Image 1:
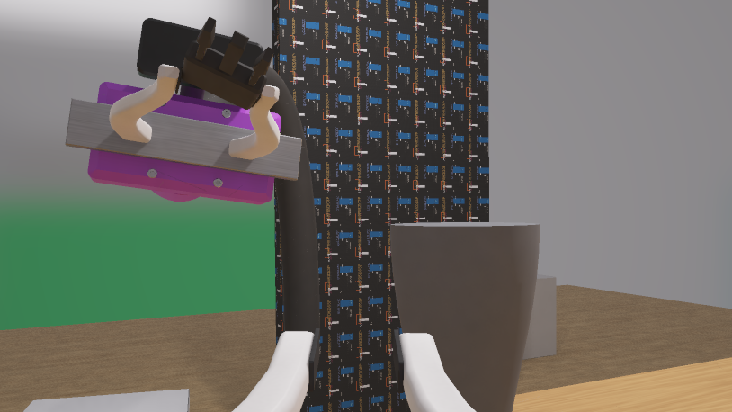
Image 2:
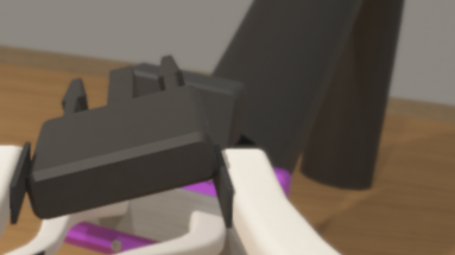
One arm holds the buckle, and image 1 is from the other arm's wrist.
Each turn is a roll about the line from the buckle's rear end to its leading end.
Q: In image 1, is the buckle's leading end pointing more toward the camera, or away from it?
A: Toward
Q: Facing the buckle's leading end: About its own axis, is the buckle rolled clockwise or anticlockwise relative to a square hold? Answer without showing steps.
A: Clockwise
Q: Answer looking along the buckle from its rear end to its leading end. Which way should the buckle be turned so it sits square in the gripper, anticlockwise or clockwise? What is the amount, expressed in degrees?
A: Clockwise, 16 deg
